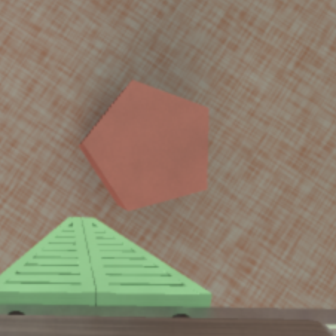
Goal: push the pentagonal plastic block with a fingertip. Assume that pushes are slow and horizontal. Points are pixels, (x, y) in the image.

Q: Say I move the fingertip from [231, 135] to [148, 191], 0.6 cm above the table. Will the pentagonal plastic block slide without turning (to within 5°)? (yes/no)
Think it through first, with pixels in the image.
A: In the image, it goes mostly left.
The center of mass is at [144, 147]. Projected to the push's height, it's at [140, 148].
The push's line passes below the center of mass.
Pushing left, below the center of mass, turns it clockwise.
Answer: no
